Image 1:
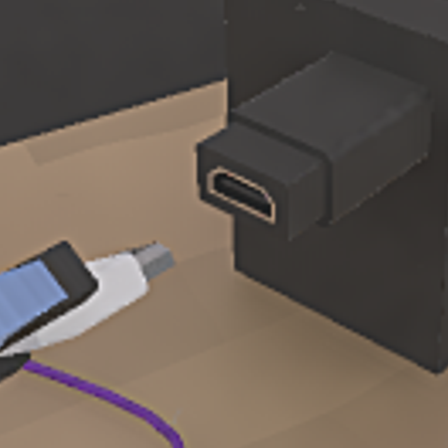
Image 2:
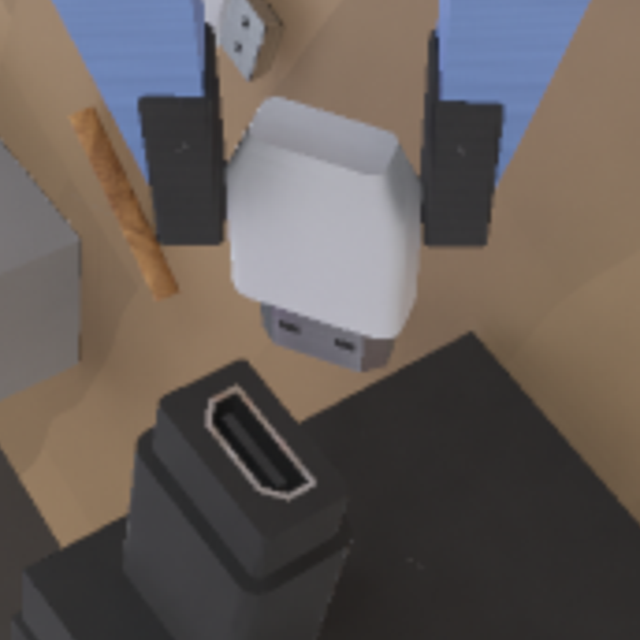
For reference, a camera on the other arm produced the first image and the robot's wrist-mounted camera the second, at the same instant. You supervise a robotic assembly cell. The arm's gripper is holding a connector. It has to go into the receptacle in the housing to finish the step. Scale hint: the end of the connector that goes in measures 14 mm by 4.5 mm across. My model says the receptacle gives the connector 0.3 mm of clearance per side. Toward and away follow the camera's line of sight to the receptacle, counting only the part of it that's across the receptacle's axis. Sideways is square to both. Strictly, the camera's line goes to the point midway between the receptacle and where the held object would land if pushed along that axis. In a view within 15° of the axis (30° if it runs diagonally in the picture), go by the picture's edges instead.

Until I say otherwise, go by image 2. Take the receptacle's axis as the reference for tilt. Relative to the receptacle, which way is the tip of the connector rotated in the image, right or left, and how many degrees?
Right, 9 degrees
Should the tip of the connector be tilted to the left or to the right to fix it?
The tip should be tilted to the left.
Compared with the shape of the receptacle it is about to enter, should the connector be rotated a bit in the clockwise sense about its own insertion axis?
Yes
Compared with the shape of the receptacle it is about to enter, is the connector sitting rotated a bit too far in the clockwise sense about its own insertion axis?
No
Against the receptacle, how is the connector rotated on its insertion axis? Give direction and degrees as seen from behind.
Anticlockwise 32°
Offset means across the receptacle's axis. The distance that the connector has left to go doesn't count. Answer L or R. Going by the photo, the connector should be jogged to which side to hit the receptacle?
L
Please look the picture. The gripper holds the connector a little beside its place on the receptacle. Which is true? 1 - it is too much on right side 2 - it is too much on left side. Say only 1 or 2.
1
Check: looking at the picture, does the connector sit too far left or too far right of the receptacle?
Too far right
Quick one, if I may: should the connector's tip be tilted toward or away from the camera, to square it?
Toward
